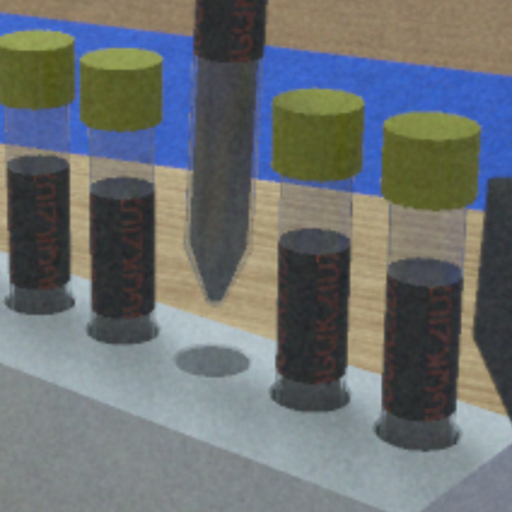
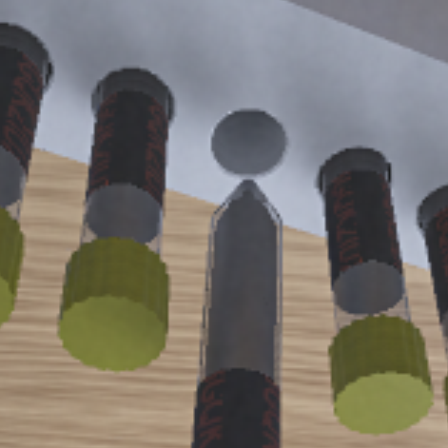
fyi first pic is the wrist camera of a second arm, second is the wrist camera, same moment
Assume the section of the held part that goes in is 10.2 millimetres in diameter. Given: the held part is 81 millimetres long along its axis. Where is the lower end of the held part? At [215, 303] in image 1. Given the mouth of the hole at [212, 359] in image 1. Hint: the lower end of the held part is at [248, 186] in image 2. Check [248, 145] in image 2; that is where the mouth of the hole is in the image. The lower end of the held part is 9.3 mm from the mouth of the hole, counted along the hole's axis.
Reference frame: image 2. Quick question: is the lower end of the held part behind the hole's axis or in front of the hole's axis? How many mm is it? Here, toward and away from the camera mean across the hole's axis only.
behind, 0.2 mm
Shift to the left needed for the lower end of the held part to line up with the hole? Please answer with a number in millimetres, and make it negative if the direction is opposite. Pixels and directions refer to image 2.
-0.2
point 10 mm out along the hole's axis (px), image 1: [213, 299]
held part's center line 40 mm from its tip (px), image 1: [228, 51]
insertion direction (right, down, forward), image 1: [0.02, 0.96, 0.29]
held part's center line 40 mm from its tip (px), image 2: [238, 398]
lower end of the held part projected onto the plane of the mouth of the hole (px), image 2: [247, 146]
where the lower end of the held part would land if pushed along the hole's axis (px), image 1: [214, 359]
